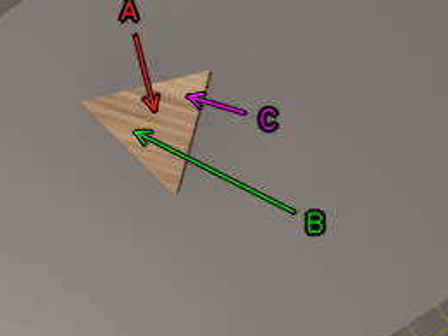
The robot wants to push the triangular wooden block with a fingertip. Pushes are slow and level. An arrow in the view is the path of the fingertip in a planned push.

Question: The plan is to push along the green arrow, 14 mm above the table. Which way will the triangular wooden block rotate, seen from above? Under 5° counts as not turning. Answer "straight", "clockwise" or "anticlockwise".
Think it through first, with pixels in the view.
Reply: The push goes from [293, 211] to [135, 131].
In the view, it goes mostly left.
The center of mass is at [158, 122].
The push's line passes below the center of mass.
Pushing left, below the center of mass, turns it clockwise.
Answer: clockwise
